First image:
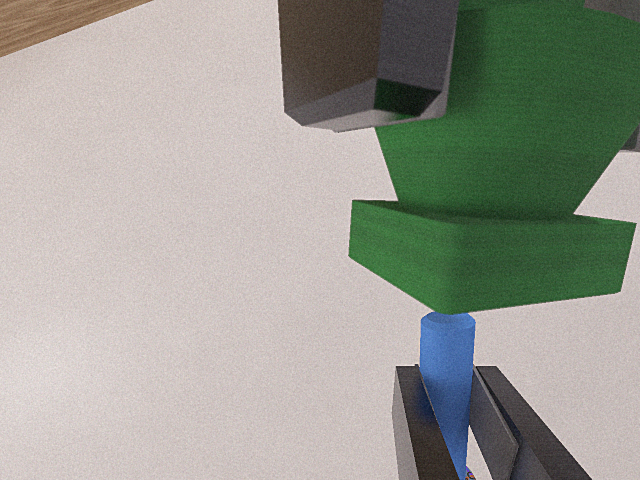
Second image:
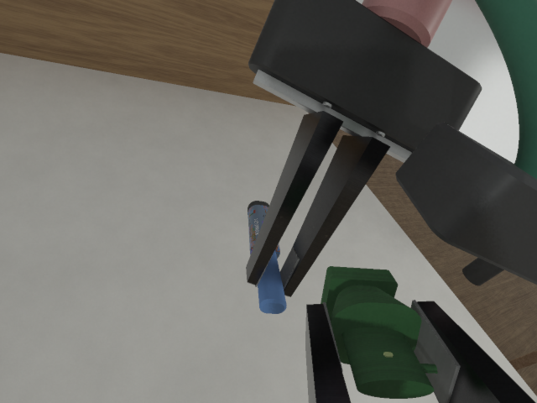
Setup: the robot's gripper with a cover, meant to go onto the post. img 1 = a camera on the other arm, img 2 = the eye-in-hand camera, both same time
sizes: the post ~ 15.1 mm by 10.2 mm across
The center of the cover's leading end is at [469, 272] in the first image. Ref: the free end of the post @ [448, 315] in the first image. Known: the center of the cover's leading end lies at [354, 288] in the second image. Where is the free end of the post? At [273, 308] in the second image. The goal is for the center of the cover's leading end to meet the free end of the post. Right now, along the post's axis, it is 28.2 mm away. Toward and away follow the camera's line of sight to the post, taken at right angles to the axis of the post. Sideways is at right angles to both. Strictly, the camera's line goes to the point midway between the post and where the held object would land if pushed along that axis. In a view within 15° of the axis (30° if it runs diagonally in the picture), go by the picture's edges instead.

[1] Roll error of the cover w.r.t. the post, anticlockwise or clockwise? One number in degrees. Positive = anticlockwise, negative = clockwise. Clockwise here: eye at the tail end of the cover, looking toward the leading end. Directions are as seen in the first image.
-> 6

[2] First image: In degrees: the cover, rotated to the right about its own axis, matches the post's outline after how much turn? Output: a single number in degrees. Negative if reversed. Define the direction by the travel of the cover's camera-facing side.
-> -6
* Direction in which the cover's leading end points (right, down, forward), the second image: [-0.02, -0.37, 0.93]
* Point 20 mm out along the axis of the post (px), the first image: [451, 244]
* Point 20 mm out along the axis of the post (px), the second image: [277, 339]

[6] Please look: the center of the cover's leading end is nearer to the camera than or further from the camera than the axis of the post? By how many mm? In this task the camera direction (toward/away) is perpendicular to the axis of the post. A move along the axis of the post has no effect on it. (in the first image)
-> Nearer, 45.1 mm

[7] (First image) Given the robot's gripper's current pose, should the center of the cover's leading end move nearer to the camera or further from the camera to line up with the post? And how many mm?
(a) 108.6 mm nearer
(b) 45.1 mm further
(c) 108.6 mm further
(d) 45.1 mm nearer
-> b
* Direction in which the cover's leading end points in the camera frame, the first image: [-0.06, 0.98, 0.20]

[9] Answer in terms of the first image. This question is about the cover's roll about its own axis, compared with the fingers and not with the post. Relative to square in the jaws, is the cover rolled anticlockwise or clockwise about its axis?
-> Clockwise
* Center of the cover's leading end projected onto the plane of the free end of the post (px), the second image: [333, 251]
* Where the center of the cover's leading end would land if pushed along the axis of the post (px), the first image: [458, 453]

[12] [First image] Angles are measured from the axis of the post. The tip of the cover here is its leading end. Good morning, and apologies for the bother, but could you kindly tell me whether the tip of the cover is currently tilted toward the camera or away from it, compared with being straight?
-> Toward

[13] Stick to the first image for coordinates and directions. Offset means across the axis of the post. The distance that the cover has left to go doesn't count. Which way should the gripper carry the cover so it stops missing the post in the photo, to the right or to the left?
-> It should carry it to the left.

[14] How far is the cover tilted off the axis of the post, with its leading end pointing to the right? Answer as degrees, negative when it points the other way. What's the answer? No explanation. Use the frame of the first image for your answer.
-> -4

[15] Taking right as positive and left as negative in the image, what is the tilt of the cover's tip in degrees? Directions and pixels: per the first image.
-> -4°
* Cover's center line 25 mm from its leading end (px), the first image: [499, 61]
